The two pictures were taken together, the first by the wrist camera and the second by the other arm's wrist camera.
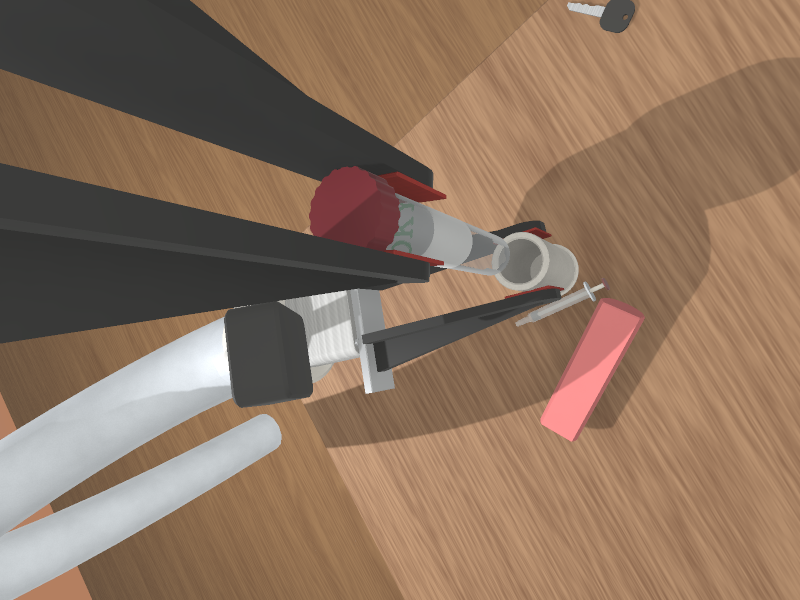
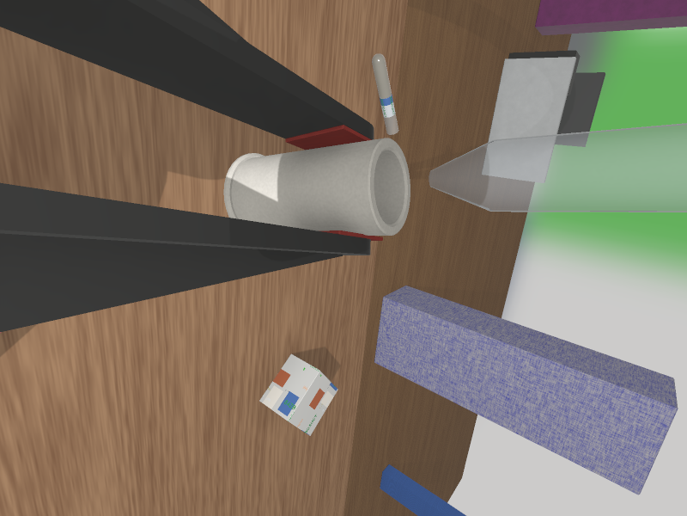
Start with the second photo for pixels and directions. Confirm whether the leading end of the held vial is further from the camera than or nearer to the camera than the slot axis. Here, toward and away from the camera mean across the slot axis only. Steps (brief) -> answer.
The second photo: tip at x=431, y=178, slot at x=392, y=187
The first photo: tip at x=501, y=258, slot at x=519, y=261
Let g be the gap along the axis, d the offset away from the second photo's camera, and s the offset downward in the second photo
s ≈ -1.4 mm
In the second photo it looks 9.5 mm out along the axis: 0.91 g + 0.42 d = 9.5
In the first photo it looks 7.0 mm out along the axis: 0.34 g - 0.65 d - 0.68 s = 7.0
Solving: g = 11.9 mm, d = -3.1 mm
Answer: nearer
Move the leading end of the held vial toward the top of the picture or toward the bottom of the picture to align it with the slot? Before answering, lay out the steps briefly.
Tip at x=431, y=178, slot at x=392, y=187
Gap along the axis ≈ 11.9 mm
Pushed straight in, it lands at x=386, y=182
Its miss has a component of 5.6 px toward the top of the picture
Scale that way ≈ 3.88 px/mm
Offset = 5.6 / 3.88 = 1.4 mm
Answer: down
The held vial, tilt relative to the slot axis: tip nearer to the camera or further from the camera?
nearer
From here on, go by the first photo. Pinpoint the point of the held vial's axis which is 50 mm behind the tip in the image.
x=451, y=243
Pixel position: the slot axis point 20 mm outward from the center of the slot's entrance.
x=502, y=255
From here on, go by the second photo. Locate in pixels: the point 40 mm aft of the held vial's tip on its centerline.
x=638, y=170
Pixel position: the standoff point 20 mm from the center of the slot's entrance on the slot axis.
x=469, y=182
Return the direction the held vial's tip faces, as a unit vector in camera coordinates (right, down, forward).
[-0.86, -0.07, 0.50]
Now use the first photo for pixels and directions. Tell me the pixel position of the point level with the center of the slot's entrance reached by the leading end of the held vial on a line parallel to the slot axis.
x=511, y=261
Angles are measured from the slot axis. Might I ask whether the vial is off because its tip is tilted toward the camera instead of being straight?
No
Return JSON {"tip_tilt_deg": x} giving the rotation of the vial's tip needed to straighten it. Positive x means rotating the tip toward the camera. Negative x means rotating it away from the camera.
{"tip_tilt_deg": 3}
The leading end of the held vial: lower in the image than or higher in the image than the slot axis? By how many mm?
lower, 1.2 mm
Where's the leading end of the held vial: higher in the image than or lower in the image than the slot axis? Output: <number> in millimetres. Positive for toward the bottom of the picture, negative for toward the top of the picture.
+1.2
